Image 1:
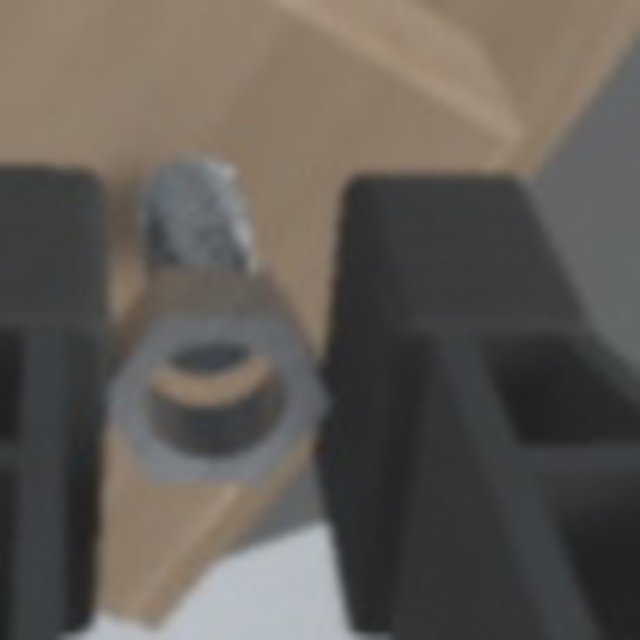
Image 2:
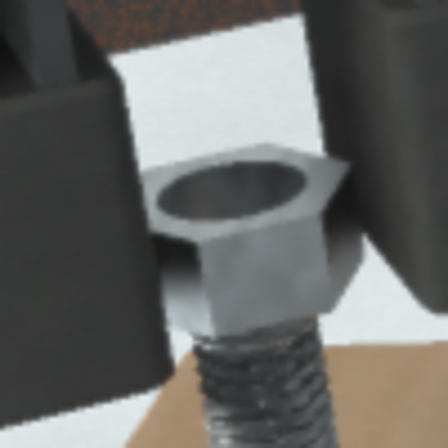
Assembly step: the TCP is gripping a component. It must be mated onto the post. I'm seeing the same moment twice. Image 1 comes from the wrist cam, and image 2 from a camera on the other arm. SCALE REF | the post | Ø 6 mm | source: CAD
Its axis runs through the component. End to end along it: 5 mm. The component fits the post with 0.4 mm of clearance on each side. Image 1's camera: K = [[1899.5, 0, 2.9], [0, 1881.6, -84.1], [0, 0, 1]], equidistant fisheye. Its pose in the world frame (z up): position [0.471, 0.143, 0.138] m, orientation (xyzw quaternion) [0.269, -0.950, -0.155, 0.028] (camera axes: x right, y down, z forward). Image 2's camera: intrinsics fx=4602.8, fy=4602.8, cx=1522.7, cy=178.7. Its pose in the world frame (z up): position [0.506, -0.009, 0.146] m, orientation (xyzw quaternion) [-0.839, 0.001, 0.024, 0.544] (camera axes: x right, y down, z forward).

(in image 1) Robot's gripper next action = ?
It's lined up and straight, so slide it straight on.
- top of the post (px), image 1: (208, 332)
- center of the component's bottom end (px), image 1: (208, 347)
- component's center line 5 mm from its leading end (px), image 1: (215, 401)
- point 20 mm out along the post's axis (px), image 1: (238, 573)
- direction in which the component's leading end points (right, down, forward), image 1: [0.03, -0.31, 0.95]
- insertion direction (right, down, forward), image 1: [0.03, -0.31, 0.95]
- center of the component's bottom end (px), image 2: (249, 291)
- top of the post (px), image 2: (253, 317)
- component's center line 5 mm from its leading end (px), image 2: (232, 192)
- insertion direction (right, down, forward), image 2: [0.04, 0.91, 0.41]
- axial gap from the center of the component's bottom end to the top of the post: 1.3 mm
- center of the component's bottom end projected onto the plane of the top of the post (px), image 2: (253, 316)
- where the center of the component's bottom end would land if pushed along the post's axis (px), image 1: (206, 335)
